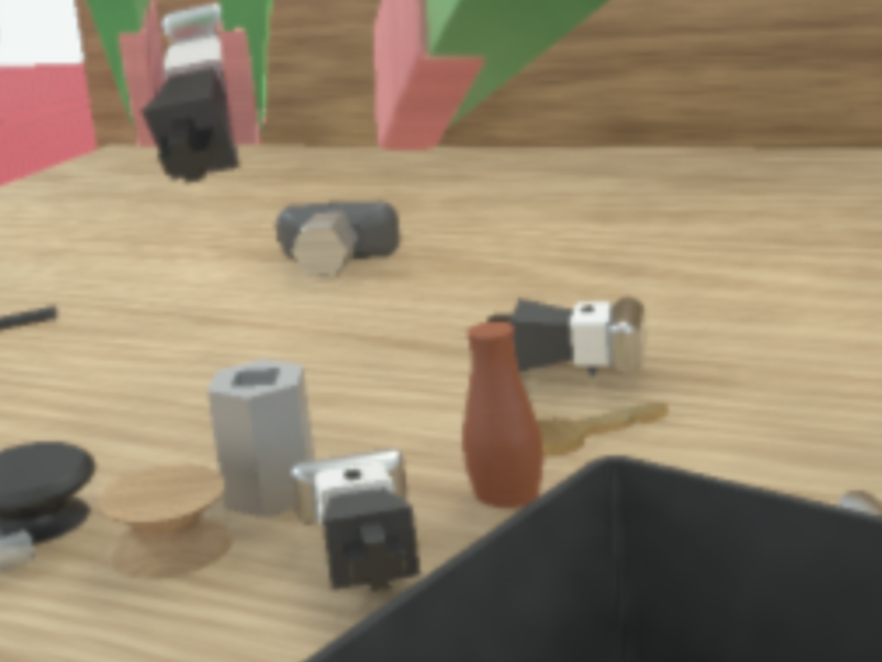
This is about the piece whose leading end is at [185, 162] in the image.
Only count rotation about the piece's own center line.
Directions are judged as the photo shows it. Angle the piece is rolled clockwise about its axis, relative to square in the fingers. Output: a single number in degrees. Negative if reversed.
-12

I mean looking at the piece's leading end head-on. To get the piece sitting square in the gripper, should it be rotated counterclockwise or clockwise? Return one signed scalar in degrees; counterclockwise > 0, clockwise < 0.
-12

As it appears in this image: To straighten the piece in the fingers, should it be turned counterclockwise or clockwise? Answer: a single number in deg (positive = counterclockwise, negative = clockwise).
-12
